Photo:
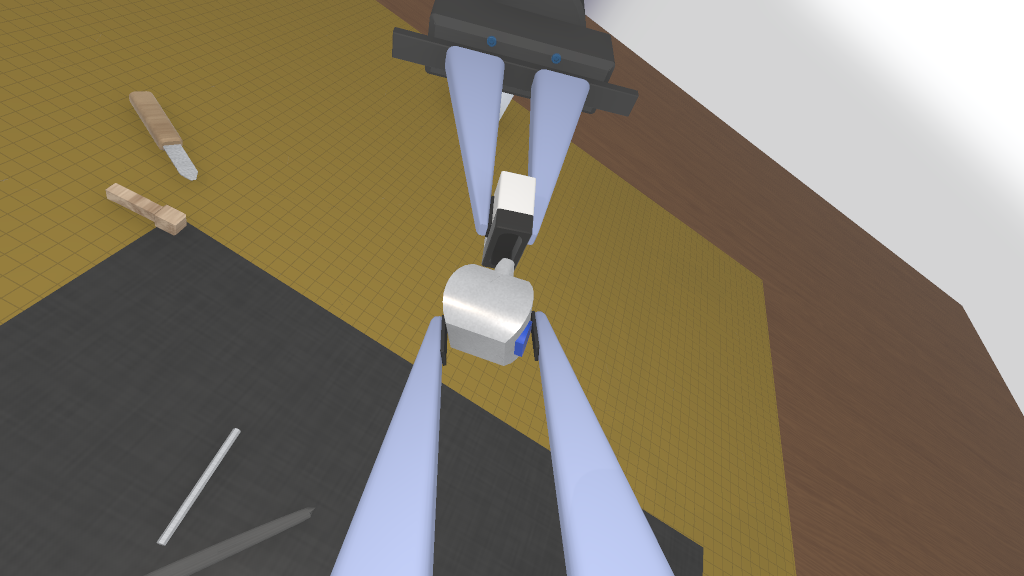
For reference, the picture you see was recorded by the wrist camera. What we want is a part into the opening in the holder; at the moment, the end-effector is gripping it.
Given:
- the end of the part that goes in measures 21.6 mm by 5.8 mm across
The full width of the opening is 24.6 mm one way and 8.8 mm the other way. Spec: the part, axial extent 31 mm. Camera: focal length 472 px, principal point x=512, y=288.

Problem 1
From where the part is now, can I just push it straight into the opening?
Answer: No. Tilt the part's tail end 15.2° right, pivoting on its leading end. Twist it 11.6° clockwise, as seen from its tail end. Shift the part 1.6 mm left and 2.9 mm away from the camera. Then guide it straight in.

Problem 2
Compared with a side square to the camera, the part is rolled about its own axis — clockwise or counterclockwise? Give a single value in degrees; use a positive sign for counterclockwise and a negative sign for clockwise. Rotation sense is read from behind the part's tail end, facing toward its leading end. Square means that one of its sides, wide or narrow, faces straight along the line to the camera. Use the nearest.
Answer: 10.4

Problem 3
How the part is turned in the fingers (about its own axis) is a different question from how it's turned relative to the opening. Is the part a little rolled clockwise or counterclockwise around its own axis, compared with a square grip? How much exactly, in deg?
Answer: clockwise, 0.7°

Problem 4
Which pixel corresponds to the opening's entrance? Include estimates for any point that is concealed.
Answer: x=505, y=251

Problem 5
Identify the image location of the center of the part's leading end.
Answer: x=507, y=271

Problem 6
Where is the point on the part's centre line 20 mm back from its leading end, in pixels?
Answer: x=487, y=318

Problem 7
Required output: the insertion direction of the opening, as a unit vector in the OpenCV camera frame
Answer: [0.08, -0.88, 0.46]

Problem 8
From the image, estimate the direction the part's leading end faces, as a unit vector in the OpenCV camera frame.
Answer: [0.34, -0.81, 0.47]

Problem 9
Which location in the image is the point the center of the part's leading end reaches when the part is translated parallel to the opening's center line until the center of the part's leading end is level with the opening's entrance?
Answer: x=509, y=247

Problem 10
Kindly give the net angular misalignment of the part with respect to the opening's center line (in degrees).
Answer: 15.3°
